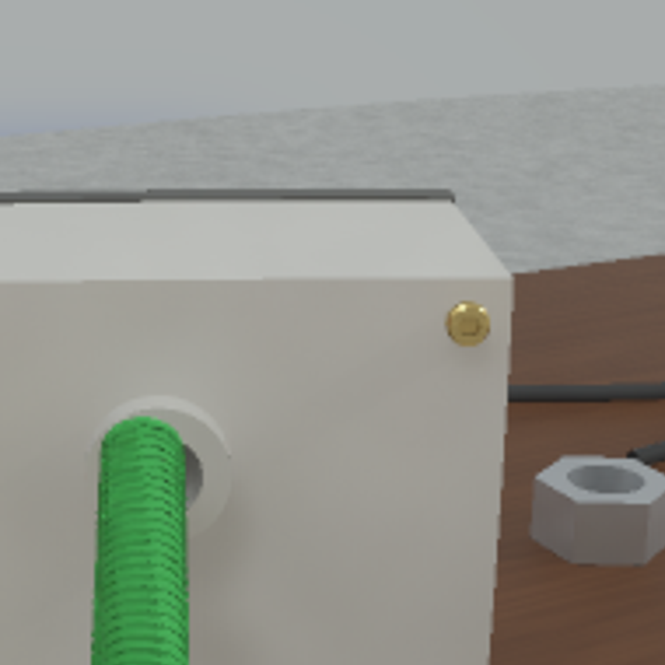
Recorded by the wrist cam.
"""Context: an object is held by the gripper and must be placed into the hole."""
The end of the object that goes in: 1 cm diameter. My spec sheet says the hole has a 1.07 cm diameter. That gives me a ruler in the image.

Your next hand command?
Swing the object's back end 16° nearer to the camera, pivoting on its leading end. Move the object 1.8 mm to the right and 5.8 mm further from the camera. Then push it straight in.
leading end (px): (142, 449)
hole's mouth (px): (158, 477)
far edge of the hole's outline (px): (159, 519)
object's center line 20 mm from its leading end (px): (141, 559)
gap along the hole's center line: 5.8 mm
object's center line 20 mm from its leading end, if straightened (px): (142, 515)
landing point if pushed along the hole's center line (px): (142, 432)
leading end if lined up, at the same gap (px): (158, 495)
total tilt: 16°
